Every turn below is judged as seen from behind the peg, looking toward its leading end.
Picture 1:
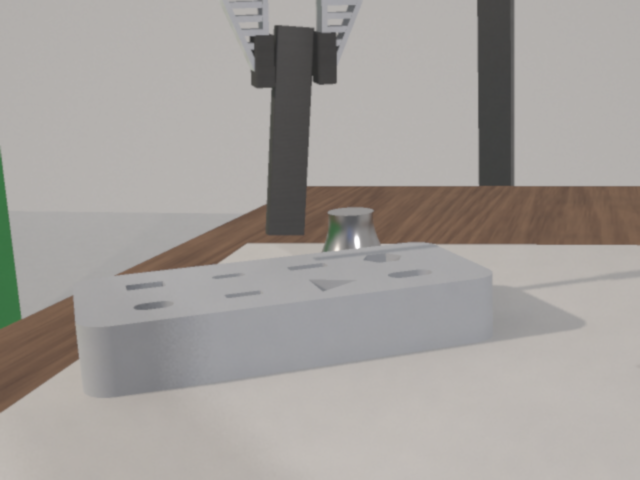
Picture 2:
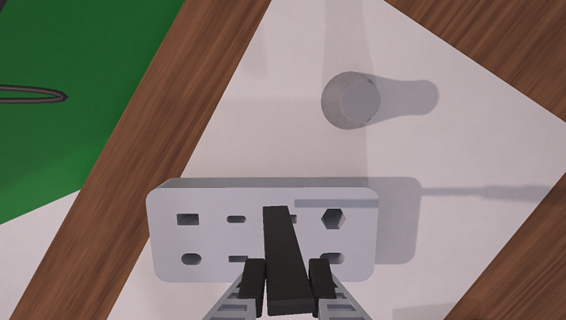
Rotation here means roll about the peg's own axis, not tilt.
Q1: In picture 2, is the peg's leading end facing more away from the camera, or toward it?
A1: Away
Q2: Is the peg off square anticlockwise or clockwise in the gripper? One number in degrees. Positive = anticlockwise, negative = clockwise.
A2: 0
